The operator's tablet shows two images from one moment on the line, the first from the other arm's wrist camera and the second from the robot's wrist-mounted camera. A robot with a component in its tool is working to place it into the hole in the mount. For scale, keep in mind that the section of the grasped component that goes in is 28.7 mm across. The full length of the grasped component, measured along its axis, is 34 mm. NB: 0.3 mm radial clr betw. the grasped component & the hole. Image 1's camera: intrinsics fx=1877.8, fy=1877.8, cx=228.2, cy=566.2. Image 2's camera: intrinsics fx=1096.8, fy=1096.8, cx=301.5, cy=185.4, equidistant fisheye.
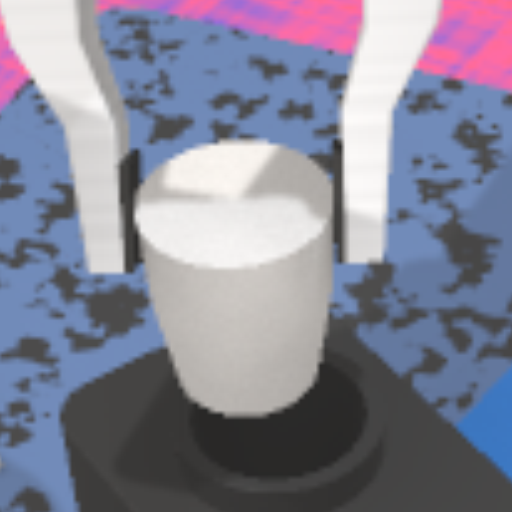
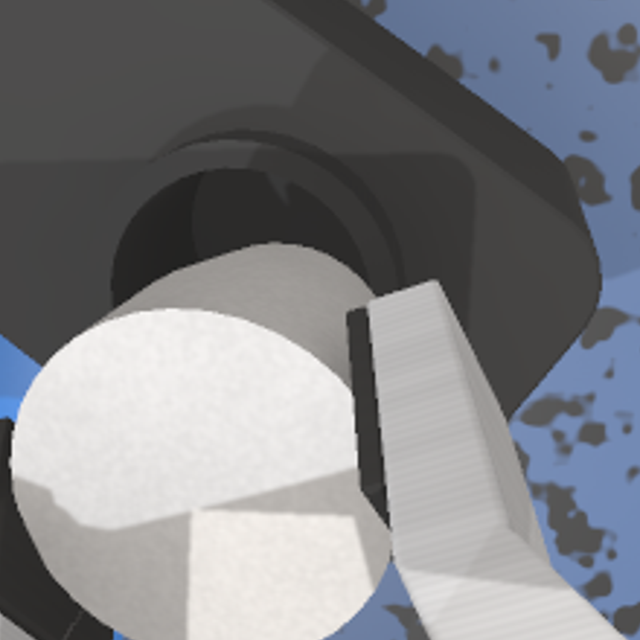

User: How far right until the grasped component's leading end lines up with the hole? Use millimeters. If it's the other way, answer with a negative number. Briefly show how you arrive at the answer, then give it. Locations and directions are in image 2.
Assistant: Leading end at [282, 350], hole at [237, 300]
Gap along the axis ≈ 6.2 mm
Pushed straight in, it lands at [293, 331]
Its miss has a component of 55.4 px right
Scale that way ≈ 9.01 px/mm
Offset = 55.4 / 9.01 = 6.1 mm
Answer: -6.1
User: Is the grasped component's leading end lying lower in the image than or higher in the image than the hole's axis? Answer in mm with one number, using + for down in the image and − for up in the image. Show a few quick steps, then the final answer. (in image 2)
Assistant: Leading end at [282, 350], hole at [237, 300]
Gap along the axis ≈ 6.2 mm
Pushed straight in, it lands at [293, 331]
Its miss has a component of 28.4 px down in the image
Scale that way ≈ 8.71 px/mm
Offset = 28.4 / 8.71 = 3.3 mm
Answer: 3.3
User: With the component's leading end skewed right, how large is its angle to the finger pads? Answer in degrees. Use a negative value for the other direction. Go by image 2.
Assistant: 0
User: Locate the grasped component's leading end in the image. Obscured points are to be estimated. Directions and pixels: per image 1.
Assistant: [248, 366]
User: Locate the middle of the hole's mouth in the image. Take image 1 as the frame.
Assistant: [278, 415]
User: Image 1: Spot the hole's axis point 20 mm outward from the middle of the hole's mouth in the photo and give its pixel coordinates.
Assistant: [271, 323]
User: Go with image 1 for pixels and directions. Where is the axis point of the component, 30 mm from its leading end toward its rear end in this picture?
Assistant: [235, 222]
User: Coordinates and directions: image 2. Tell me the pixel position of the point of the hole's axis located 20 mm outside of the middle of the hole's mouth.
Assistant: [187, 363]
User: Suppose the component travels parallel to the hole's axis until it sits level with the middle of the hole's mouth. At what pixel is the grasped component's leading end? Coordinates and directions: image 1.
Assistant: [250, 394]
